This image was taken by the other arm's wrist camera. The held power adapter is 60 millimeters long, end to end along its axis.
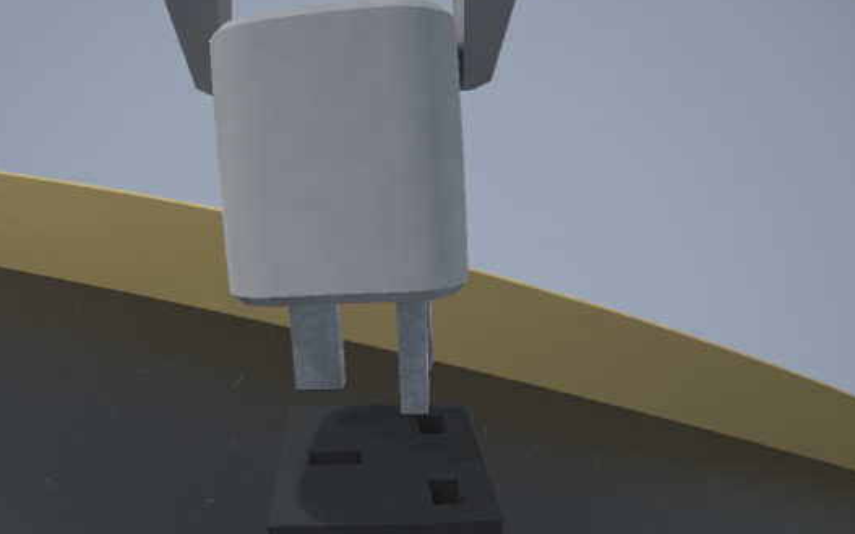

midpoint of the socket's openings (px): (381, 455)
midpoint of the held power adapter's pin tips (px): (364, 387)
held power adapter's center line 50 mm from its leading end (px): (344, 91)
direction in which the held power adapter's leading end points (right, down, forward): [0.06, 0.94, 0.33]
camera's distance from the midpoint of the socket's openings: 10.5 cm
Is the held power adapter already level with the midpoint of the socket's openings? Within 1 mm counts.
no
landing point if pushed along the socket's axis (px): (364, 430)
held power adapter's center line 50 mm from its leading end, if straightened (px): (357, 87)
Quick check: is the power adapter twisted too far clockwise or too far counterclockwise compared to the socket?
clockwise
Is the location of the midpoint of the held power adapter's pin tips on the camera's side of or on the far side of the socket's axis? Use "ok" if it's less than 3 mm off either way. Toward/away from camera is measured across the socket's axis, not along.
far side
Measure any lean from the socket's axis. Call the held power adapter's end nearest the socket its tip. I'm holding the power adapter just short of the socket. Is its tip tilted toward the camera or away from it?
Toward the camera.
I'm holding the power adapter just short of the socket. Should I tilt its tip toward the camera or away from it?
Away from the camera.
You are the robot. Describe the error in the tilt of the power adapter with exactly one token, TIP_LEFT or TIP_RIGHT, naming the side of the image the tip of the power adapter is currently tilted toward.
TIP_RIGHT
